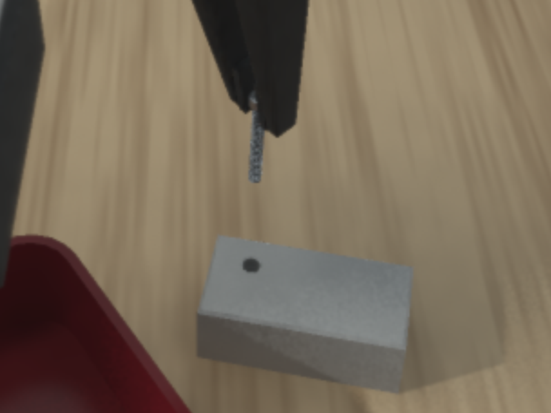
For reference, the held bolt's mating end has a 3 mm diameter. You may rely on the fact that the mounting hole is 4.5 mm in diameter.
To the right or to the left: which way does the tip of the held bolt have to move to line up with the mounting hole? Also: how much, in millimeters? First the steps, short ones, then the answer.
Leading end at (254,179), mounting hole at (251,264)
Gap along the axis ≈ 30.8 mm
Pushed straight in, it lands at (251,268)
Its miss has a component of 0.2 px to the left
Scale that way ≈ 4.14 px/mm
Offset = 0.2 / 4.14 = 0.0 mm
Answer: 0.0 mm
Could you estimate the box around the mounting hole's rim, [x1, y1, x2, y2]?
[242, 257, 260, 271]
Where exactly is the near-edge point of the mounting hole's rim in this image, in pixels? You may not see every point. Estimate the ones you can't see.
(251,271)
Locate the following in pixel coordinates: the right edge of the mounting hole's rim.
(260,265)
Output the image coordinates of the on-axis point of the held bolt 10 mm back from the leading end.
(256,146)
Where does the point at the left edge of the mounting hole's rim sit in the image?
(242,264)
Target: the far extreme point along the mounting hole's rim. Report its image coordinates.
(251,257)
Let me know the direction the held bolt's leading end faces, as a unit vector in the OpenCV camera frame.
[-0.02, 0.80, 0.60]
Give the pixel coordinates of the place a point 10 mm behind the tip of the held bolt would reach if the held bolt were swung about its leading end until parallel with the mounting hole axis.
(256,147)
